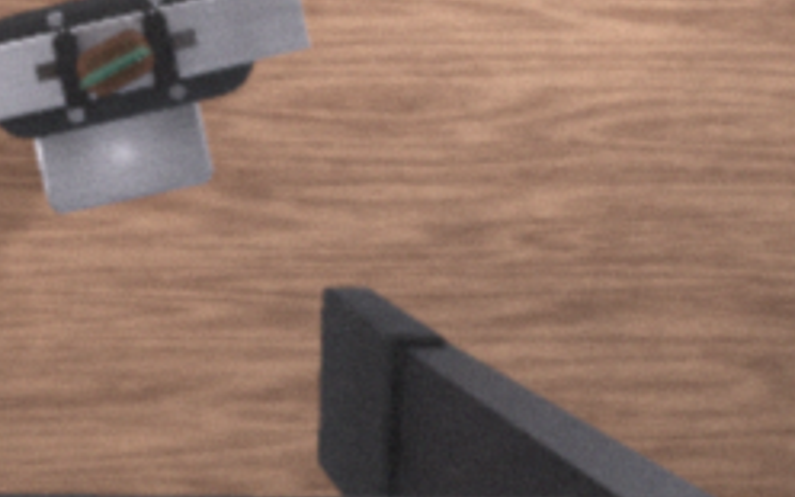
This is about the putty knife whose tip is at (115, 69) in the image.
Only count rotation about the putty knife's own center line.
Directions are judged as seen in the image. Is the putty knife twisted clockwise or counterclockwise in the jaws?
Counterclockwise

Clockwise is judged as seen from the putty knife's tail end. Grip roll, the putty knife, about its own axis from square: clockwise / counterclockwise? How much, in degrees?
Clockwise, 15.2 degrees

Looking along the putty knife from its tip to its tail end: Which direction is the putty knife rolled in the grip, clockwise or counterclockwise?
Counterclockwise

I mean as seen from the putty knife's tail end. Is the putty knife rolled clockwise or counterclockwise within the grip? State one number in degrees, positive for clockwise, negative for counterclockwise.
+15.2
